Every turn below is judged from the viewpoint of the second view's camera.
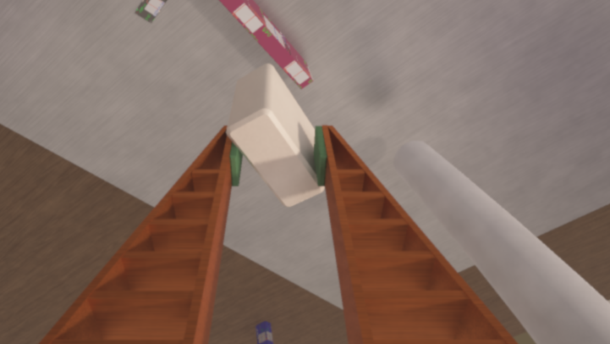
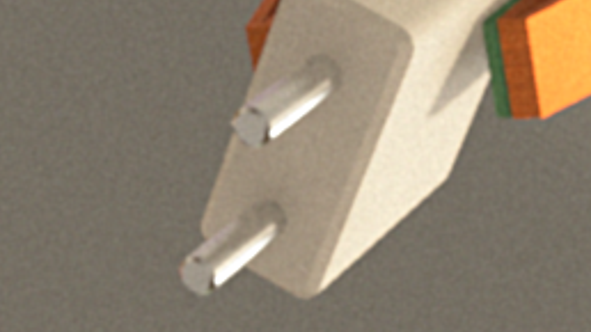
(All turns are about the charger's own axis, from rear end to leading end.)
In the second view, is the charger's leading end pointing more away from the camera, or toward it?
toward
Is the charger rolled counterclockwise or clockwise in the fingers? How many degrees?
clockwise, 31°
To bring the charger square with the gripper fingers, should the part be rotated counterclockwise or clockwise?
counterclockwise
